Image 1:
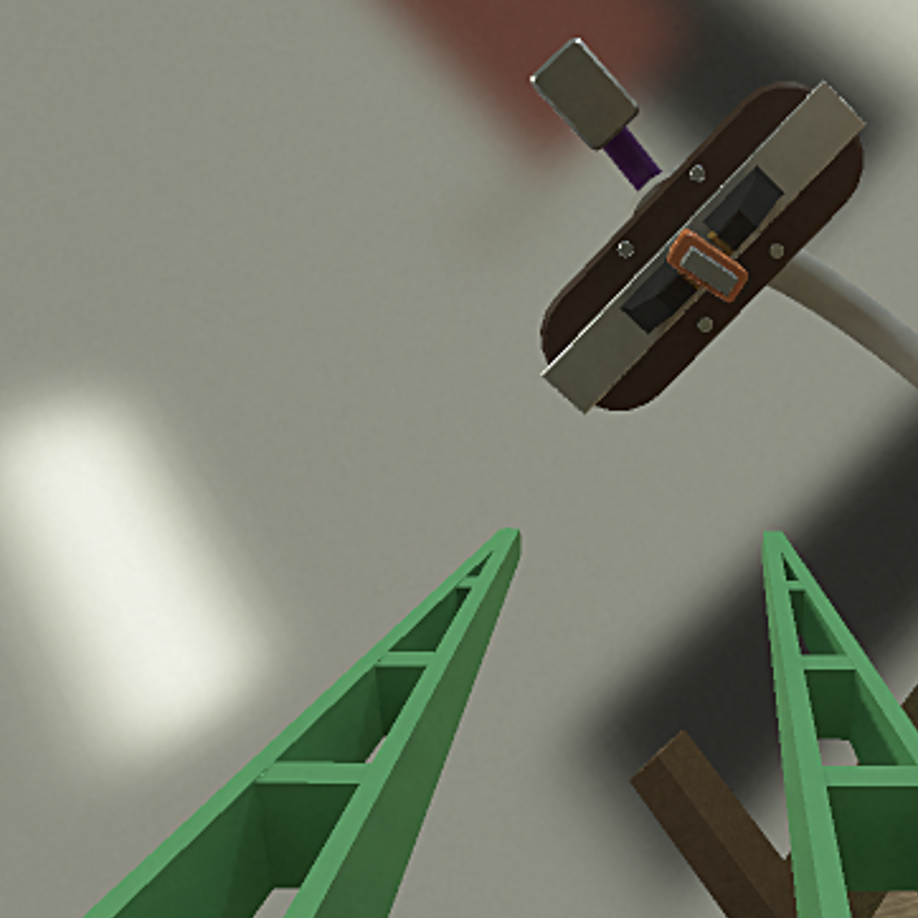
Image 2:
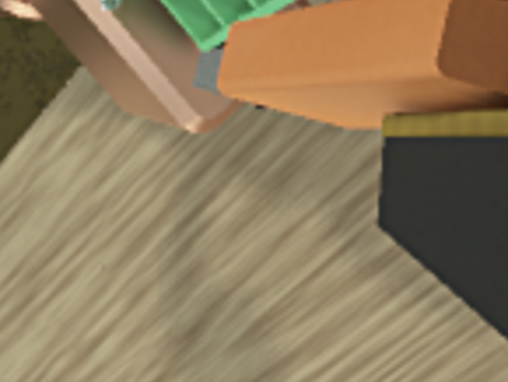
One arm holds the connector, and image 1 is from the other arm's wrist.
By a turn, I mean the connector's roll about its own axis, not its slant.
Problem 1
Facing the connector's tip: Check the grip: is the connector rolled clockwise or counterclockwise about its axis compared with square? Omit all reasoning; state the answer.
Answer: Counterclockwise
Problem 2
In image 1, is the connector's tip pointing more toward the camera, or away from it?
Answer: Toward
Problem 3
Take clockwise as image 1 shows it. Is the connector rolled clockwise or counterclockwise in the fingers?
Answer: Counterclockwise
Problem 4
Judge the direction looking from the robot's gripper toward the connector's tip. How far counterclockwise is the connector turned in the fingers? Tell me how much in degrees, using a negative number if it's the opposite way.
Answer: -9.7
